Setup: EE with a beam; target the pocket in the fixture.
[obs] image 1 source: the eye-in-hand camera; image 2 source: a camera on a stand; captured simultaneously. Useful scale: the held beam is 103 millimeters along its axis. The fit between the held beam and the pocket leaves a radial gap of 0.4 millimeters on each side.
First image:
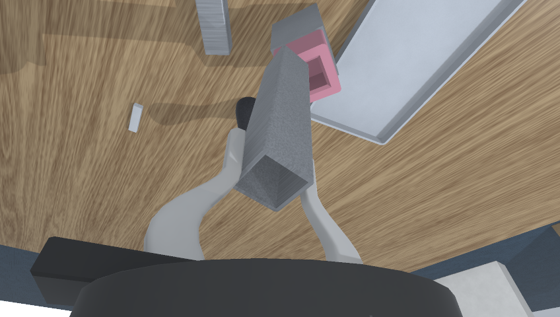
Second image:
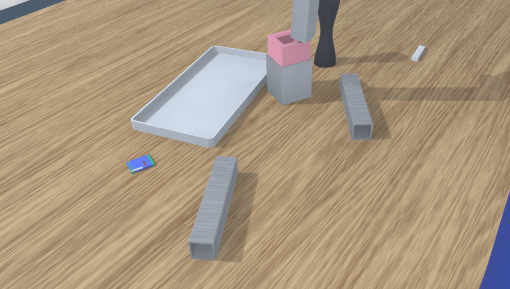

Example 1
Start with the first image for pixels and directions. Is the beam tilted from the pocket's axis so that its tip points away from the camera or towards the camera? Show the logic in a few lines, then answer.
If it were straight, the beam would be seen about 27° from end-on
It's seen about 20° from end-on
Its tail end leans 27 - 20 = 7° towards the camera, so its tip points away from the camera
So: away

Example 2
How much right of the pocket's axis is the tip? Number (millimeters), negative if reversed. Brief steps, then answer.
Tip at (286, 67), pocket at (307, 79)
Gap along the axis ≈ 5.8 mm
Pushed straight in, it lands at (286, 63)
Its miss has a component of 20.2 px left
Scale that way ≈ 1.55 px/mm
Offset = 20.2 / 1.55 = 13.0 mm
So: -13.0

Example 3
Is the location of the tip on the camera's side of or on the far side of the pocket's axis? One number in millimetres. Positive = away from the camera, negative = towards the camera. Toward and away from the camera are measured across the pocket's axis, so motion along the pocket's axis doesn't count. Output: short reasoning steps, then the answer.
The first image: tip at (286, 67), pocket at (307, 79)
The second image: tip at (302, 36), pocket at (288, 37)
Let g be the gap along the axis, d the offset away from the first image's camera, and s the offset to the right in the first image
s ≈ -13.1 mm
In the first image it looks -8.9 mm out along the axis: 0.5 g + 0.87 d + 0.06 s = -8.9
In the second image it looks 1.0 mm out along the axis: 0.91 g + 0.41 d - 0.07 s = 1.0
Solving: g = 5.8 mm, d = -12.7 mm
So: -12.7

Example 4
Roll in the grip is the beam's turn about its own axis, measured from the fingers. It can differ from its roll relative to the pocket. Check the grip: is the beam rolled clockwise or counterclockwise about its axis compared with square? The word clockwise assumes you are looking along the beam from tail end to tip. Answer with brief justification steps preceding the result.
Across its tip, its midline runs from (273, 57) to (298, 77)
Square in the fingers, that would run from (272, 59) to (300, 75)
So it's rolled about 9° clockwise
So: clockwise

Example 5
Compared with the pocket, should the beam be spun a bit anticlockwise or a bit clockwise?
clockwise

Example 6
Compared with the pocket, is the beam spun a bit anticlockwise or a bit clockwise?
anticlockwise

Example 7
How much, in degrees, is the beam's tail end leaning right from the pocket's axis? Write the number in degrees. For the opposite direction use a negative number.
-3
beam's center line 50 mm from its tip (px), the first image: (281, 105)
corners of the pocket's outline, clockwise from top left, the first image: (287, 71), (317, 59), (327, 85), (299, 96)
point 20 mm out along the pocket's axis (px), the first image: (310, 95)
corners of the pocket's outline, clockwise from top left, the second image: (276, 36), (292, 32), (301, 39), (284, 43)
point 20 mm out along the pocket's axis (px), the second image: (288, 20)
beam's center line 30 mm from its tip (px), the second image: (305, 10)
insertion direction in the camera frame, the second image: [0.05, 0.79, 0.61]
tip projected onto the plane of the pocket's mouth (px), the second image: (302, 41)
